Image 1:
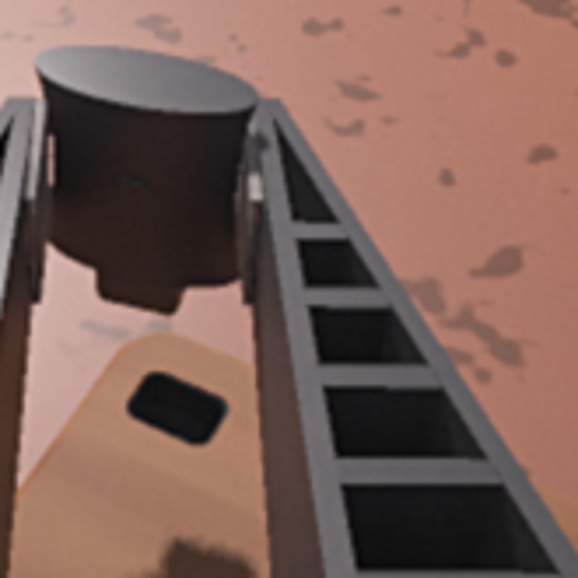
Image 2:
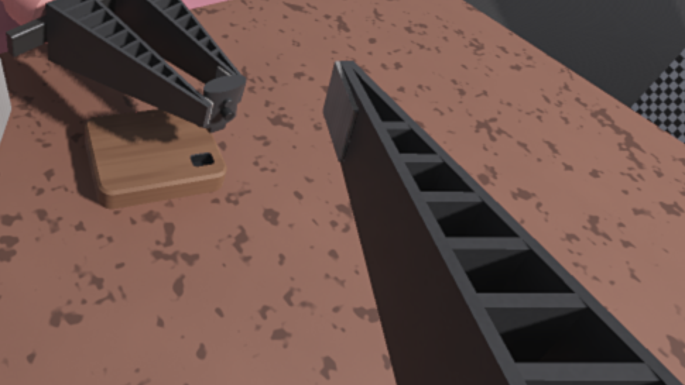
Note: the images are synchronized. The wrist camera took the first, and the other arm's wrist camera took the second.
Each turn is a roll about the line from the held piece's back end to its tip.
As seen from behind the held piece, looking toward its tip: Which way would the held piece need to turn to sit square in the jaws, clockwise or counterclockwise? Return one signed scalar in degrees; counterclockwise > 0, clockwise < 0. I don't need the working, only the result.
17.0
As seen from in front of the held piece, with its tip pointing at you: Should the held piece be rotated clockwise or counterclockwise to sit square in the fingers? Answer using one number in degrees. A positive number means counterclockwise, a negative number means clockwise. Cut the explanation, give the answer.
-17.0
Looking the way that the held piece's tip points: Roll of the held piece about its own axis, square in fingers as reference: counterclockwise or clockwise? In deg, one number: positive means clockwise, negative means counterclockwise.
17.0
